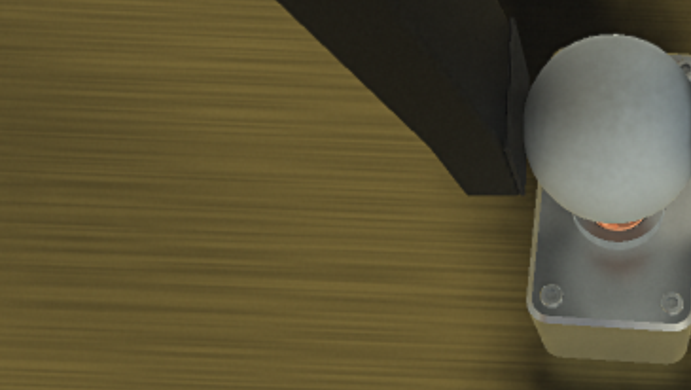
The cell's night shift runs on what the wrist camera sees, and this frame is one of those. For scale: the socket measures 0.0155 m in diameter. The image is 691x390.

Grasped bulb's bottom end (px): [617, 200]
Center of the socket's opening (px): [618, 196]
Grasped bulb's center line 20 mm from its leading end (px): [615, 161]
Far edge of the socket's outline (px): [616, 163]
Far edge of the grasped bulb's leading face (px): [616, 170]
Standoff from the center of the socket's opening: 1.8 mm
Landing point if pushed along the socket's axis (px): [618, 204]
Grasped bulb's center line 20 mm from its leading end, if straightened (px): [615, 155]

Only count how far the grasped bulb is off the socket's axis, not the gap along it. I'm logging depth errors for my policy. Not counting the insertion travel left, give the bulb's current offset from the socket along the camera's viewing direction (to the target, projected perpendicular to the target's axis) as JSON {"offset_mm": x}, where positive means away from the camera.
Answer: {"offset_mm": -1.7}

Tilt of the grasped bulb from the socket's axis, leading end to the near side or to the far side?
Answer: Far side

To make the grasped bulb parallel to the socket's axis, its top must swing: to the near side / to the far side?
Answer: Far side
